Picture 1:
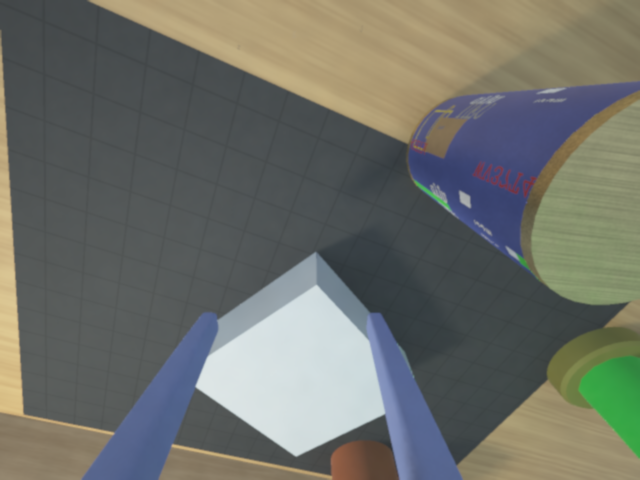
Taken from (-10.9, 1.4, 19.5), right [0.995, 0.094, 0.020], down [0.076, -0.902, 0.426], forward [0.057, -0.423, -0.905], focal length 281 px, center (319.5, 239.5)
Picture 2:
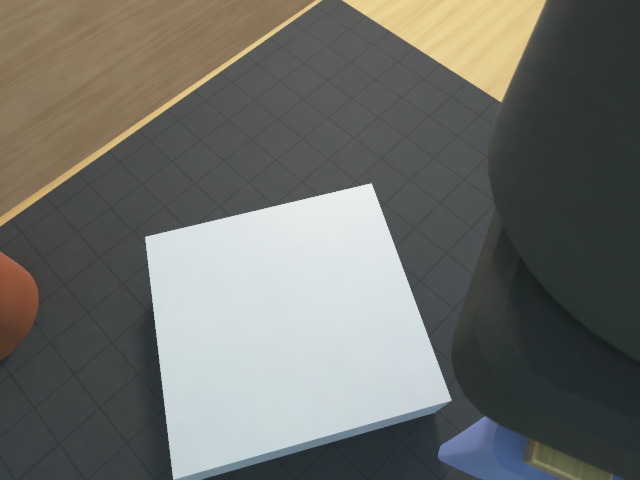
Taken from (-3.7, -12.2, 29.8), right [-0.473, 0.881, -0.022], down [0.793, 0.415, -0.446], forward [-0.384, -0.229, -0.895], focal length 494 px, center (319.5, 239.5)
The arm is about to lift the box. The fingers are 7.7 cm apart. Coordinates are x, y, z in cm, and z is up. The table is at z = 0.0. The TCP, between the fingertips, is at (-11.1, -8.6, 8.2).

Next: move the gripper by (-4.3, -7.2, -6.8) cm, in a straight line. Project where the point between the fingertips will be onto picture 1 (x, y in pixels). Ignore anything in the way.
(242, 329)

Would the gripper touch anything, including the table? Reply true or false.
true

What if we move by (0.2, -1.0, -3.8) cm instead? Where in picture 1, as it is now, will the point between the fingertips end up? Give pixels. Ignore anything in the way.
(299, 294)

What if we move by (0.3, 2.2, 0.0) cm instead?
(301, 286)
